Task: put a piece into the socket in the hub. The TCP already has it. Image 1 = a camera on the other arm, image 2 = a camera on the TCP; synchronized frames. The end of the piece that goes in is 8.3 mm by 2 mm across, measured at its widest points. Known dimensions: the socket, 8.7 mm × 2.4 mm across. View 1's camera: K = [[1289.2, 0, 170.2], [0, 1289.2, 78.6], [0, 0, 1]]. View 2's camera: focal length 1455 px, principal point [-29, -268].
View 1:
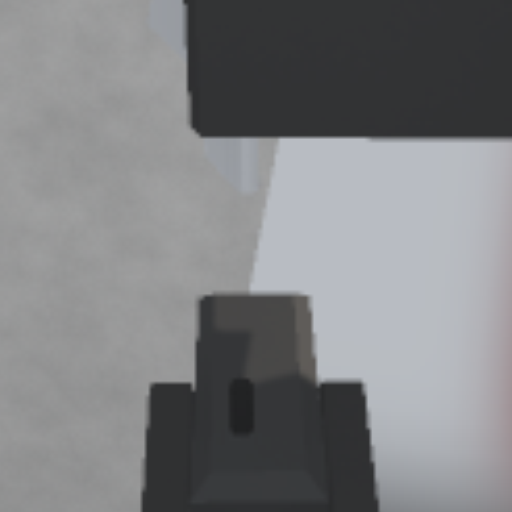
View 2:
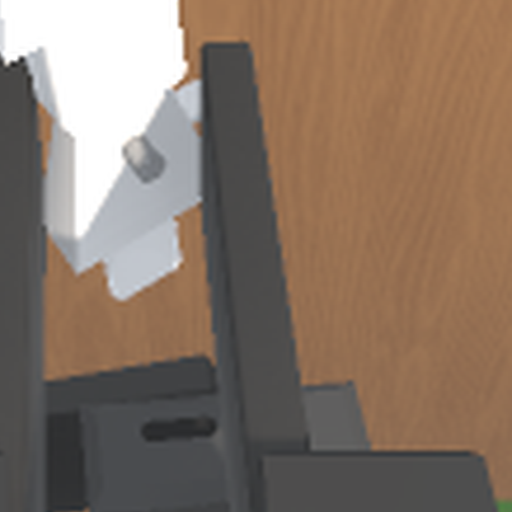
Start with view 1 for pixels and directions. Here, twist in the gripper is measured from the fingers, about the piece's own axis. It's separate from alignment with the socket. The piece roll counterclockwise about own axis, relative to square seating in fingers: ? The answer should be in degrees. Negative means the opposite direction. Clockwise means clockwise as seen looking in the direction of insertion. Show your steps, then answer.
Across its tip, its midline runs from [221, 174] to [241, 168]
Square in the fingers, that would run from [220, 171] to [242, 171]
So it's rolled about 31° counterclockwise
Answer: 31
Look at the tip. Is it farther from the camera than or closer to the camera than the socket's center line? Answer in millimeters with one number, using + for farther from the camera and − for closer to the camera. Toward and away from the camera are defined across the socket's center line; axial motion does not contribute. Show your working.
View 1: tip at [231, 171], socket at [241, 405]
View 2: tip at [146, 276], socket at [179, 428]
Let g be the gap along the axis, d the offset away from view 1's camera, and s the offset to the right in view 1
s ≈ -0.2 mm
In view 1 it looks 20.1 mm out along the axis: 0.76 g + 0.65 d = 20.1
In view 2 it looks -1.9 mm across the axis (right is positive): 1.0 d + 0.06 s = -1.9
Solving: g = 28.1 mm, d = -1.9 mm
Answer: -1.9
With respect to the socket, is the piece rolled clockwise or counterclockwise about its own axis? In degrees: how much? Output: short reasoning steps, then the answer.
Across its tip, its midline runs from [221, 174] to [241, 168]
Matched to the socket, that would run from [220, 171] to [242, 171]
So it's rolled about 27° counterclockwise
Answer: Counterclockwise, 27°
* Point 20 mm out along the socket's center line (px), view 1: [236, 236]
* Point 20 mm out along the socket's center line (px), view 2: [168, 323]
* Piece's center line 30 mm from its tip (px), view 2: [108, 76]
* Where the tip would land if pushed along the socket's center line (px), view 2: [162, 428]
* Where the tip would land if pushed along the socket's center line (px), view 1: [239, 418]
